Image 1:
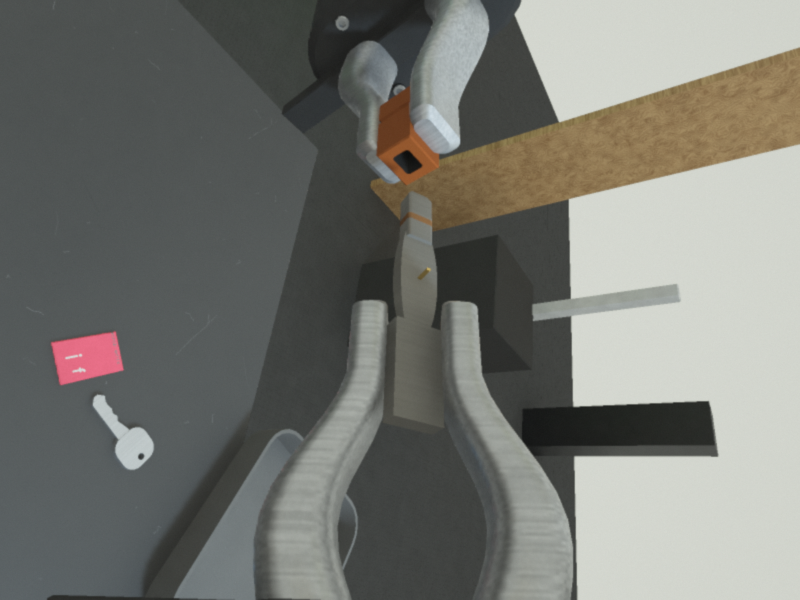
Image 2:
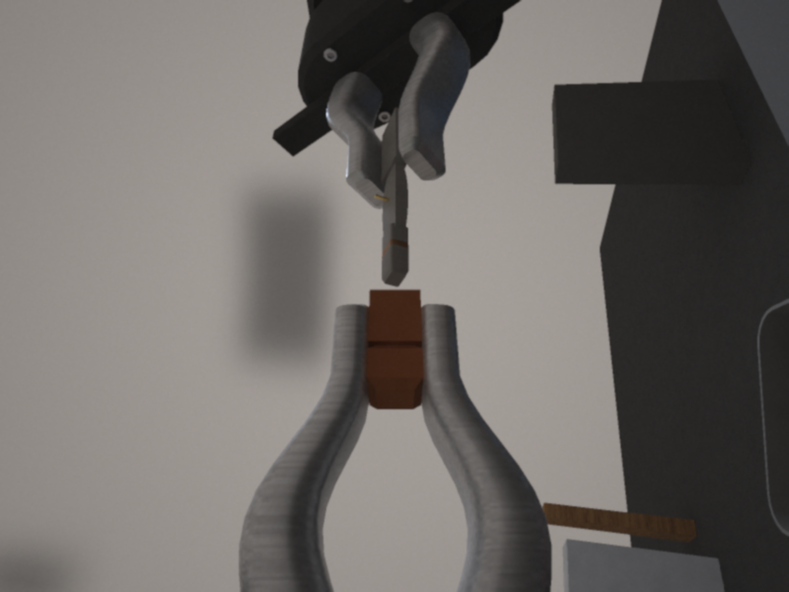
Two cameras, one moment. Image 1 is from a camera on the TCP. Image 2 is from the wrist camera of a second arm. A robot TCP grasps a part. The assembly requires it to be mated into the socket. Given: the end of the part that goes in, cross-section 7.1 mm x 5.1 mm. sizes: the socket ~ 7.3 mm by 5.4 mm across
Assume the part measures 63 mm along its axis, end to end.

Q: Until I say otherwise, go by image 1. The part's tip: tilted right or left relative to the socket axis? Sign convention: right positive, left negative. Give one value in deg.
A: 0
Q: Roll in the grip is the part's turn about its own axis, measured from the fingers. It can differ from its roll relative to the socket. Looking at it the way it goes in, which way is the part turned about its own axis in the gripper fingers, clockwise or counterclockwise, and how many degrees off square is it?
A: 31° clockwise
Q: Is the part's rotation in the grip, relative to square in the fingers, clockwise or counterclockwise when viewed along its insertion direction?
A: Clockwise
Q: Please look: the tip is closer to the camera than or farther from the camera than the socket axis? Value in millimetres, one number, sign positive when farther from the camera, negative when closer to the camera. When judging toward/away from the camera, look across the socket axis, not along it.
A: +3.2
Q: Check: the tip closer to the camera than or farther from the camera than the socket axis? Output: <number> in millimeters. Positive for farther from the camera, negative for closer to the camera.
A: +3.2
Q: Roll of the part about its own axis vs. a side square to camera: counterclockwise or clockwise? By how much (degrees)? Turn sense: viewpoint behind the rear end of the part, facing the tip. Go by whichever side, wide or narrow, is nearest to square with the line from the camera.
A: Clockwise, 31°
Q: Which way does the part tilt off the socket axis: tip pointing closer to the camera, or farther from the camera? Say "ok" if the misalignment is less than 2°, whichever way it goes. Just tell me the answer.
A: ok
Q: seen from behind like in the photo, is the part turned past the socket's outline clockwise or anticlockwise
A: anticlockwise
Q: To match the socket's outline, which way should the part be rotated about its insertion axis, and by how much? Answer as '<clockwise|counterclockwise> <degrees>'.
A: clockwise 23
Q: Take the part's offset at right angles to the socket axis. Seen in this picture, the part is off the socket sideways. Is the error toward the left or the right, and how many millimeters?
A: Toward the right, 2.4 mm
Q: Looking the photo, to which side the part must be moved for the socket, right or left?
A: Left
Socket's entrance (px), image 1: (407, 162)
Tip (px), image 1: (416, 199)
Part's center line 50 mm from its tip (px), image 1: (414, 366)
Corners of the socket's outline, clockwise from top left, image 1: (391, 158), (407, 148), (423, 166), (408, 175)
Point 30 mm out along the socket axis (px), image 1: (405, 246)
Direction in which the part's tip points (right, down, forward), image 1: [0.03, -0.82, 0.56]
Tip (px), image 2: (395, 279)
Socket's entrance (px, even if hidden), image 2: (395, 305)
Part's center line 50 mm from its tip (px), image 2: (394, 150)
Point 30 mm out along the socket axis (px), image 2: (394, 213)
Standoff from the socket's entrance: 10.8 mm
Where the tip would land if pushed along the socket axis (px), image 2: (395, 314)
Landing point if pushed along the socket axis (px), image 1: (416, 171)
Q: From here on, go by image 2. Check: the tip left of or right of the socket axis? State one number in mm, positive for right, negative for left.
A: 0.0
